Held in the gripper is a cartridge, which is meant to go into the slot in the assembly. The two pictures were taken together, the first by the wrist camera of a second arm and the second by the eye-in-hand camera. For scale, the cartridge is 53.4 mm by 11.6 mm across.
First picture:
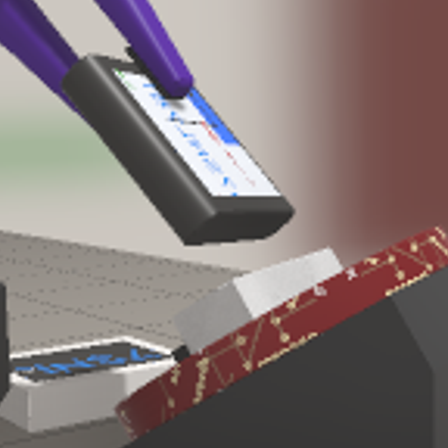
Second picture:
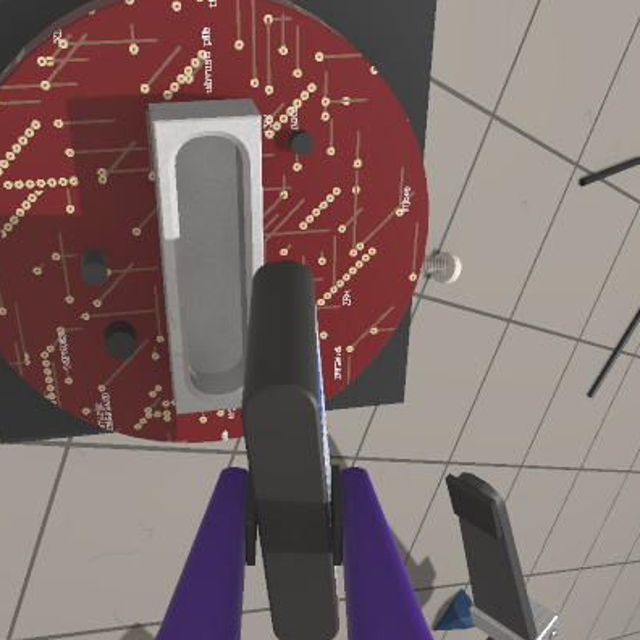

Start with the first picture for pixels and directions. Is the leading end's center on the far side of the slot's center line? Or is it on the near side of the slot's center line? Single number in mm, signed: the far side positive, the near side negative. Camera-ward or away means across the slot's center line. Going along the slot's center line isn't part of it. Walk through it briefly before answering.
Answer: The first picture: leading end at (245, 228), slot at (256, 279)
The second picture: leading end at (294, 384), slot at (215, 278)
Let g be the gap along the axis, d the offset away from the first picture's camera, and s the offset to the right in the first picture
s ≈ 3.7 mm
In the first picture it looks 11.9 mm out along the axis: 1.0 g - 0.09 d = 11.9
In the second picture it looks 24.3 mm out along the axis: 0.43 g - 0.88 d - 0.21 s = 24.3
Solving: g = 9.8 mm, d = -23.7 mm
Final answer: -23.7

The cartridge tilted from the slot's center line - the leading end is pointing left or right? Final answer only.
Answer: right

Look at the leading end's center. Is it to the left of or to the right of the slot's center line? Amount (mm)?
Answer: 3.7 mm right

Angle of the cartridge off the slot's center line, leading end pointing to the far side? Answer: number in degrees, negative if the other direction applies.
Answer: -6

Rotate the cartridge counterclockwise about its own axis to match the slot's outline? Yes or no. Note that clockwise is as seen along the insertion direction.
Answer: no

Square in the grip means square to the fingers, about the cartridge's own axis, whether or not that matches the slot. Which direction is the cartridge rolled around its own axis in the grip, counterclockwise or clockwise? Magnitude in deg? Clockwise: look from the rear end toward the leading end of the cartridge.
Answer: 5° counterclockwise
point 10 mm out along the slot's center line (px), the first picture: (238, 245)
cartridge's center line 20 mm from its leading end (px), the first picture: (194, 164)
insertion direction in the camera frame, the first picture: [0.49, 0.87, -0.05]
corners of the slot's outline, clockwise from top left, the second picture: (173, 140), (243, 136), (250, 394), (192, 400)
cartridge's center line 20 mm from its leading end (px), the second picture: (294, 438)
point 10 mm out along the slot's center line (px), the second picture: (222, 301)
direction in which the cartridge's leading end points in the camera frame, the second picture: [0.00, -0.57, 0.82]
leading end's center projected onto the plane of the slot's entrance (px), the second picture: (285, 360)
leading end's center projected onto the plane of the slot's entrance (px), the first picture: (265, 264)
